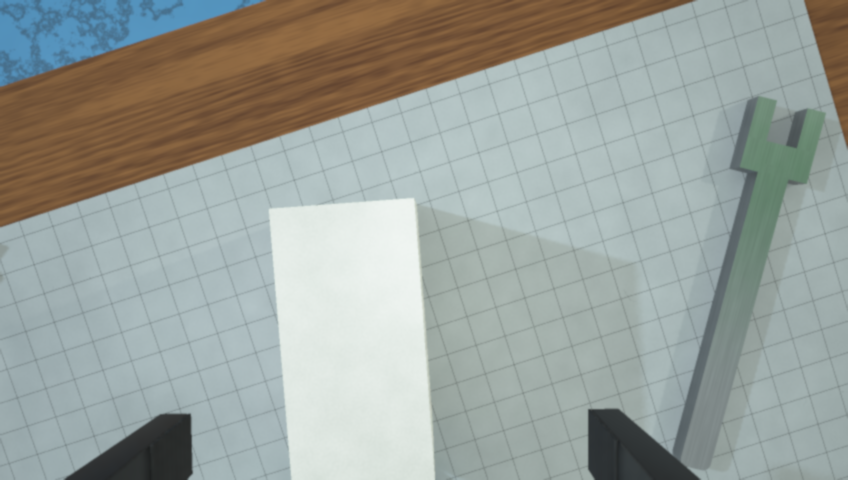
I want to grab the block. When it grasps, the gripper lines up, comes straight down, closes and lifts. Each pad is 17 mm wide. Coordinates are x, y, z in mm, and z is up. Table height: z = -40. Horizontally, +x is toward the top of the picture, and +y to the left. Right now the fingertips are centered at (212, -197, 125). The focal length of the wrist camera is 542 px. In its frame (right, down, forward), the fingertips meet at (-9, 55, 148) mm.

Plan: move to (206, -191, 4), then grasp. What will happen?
It's held firmly, and lifts cleanly.

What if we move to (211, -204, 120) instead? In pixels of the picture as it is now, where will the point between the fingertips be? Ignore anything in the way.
(416, 438)
